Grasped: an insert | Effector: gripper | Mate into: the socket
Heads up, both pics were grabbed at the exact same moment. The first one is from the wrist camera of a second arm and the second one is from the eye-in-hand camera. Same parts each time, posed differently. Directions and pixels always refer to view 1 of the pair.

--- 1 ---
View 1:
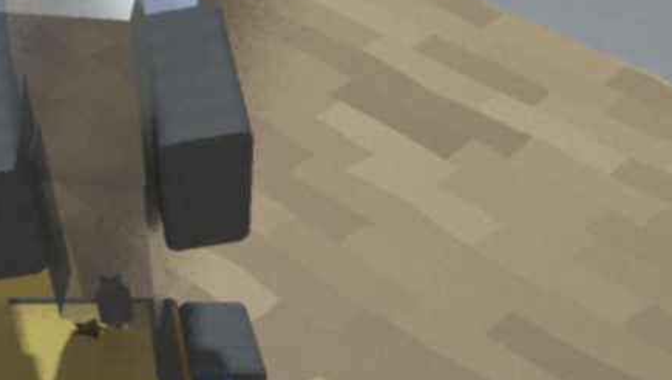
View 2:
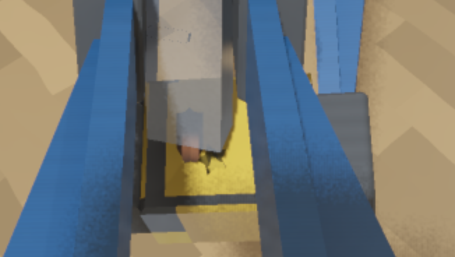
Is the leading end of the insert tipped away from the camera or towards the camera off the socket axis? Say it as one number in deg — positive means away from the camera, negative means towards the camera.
30.0
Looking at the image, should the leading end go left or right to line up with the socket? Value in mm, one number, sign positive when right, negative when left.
-3.2
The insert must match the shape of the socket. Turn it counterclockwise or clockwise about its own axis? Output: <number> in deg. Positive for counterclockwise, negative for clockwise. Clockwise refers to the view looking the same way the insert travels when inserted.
13.4
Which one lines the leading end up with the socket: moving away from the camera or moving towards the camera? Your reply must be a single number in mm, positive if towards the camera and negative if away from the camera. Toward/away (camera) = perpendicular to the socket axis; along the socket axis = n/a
0.2
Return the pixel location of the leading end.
(117, 320)
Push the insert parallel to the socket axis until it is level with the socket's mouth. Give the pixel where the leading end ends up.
(117, 328)
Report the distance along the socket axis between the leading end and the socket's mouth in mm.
1.1 mm

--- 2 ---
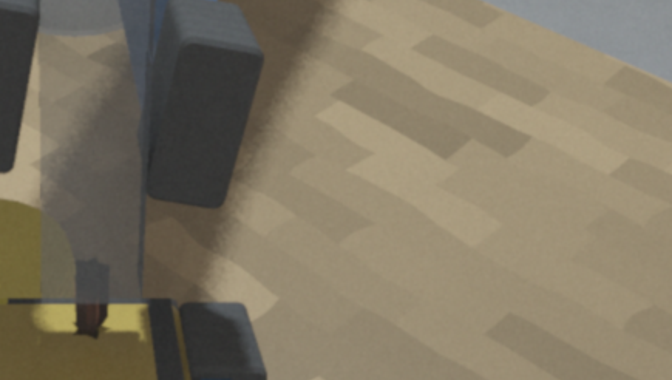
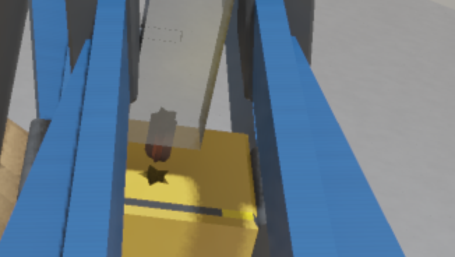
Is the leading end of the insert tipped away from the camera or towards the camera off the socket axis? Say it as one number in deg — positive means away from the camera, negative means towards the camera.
0.0
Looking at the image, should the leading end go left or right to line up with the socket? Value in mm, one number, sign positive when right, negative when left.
0.0
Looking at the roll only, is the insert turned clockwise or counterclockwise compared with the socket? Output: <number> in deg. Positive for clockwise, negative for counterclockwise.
-0.8
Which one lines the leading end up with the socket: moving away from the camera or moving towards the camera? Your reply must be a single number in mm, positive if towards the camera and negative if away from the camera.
-2.1
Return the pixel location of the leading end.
(89, 325)
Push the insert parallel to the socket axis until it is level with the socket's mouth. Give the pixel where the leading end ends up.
(89, 338)
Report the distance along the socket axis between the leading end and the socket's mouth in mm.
1.7 mm

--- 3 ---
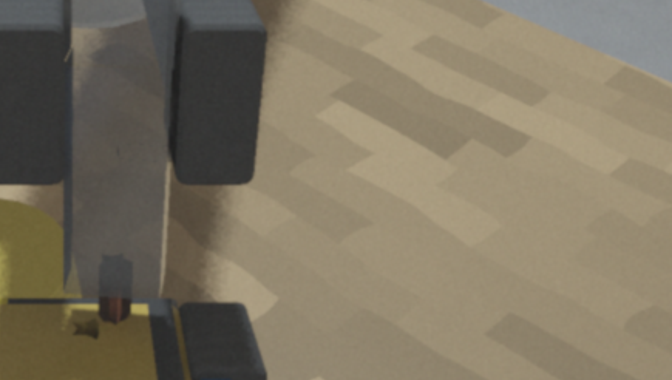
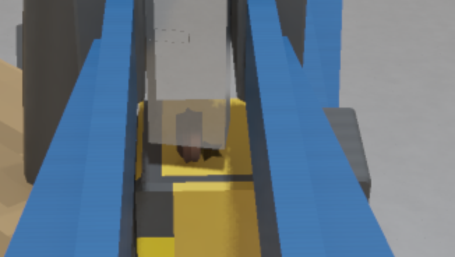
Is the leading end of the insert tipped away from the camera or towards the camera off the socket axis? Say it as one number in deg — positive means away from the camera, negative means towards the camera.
0.0
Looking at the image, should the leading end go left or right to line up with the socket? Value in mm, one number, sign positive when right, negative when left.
-2.8
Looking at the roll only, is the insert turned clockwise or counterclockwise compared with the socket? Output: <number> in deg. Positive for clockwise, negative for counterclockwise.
9.6
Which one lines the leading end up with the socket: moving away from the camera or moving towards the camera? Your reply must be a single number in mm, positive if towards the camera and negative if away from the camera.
2.0
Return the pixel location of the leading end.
(113, 319)
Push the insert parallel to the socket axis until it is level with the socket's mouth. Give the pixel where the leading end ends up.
(113, 320)
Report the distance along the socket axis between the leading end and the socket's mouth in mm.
0.2 mm
